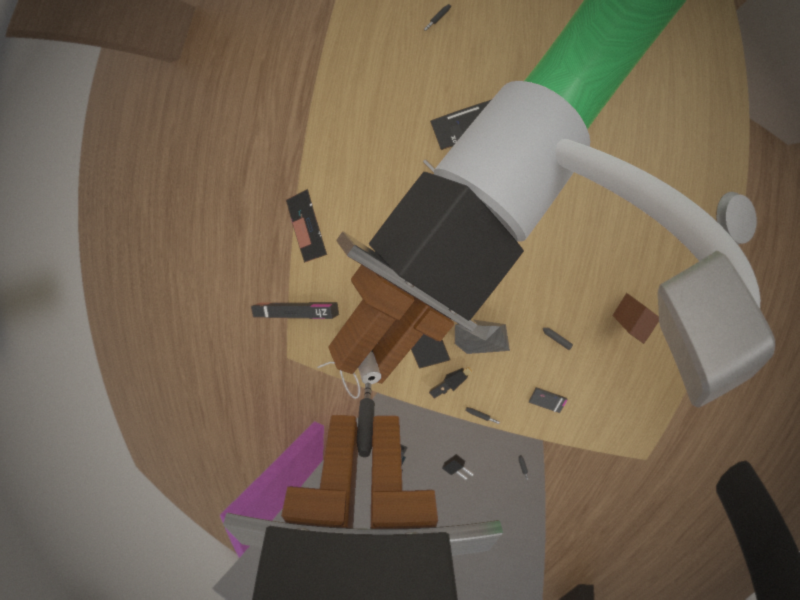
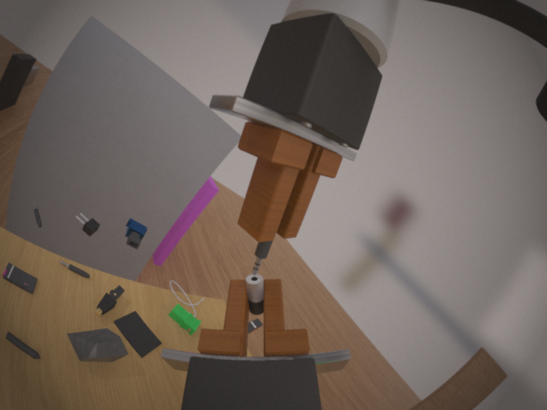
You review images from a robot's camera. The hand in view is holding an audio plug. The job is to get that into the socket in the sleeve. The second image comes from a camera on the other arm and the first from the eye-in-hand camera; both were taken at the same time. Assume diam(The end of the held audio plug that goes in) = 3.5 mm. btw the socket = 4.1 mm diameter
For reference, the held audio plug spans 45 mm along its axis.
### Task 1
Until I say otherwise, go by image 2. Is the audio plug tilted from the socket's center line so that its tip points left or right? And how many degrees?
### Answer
left, 20°
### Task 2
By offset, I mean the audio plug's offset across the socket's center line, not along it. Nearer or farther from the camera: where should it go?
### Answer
nearer
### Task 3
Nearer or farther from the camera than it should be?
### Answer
farther
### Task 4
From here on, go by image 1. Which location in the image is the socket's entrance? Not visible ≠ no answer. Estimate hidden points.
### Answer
[371, 378]
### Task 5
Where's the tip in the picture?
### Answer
[368, 384]
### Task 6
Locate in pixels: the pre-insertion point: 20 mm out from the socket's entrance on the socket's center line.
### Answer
[381, 409]
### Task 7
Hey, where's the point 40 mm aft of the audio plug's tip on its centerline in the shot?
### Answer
[364, 445]
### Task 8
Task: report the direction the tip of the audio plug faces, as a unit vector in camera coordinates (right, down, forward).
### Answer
[-0.03, -0.47, 0.88]
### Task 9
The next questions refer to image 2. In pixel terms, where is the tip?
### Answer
[254, 273]
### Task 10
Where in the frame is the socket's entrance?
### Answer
[254, 278]
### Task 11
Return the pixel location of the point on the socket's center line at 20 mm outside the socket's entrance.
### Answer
[252, 250]
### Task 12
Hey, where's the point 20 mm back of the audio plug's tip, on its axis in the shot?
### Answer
[263, 246]
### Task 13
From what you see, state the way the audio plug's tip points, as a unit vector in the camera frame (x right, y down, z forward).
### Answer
[-0.32, 0.91, 0.27]
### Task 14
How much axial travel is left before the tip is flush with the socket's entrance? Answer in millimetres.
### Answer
1.4 mm
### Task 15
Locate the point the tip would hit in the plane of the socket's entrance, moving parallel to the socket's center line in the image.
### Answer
[254, 275]
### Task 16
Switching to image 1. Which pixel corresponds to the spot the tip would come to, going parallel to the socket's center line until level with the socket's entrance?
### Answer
[367, 382]
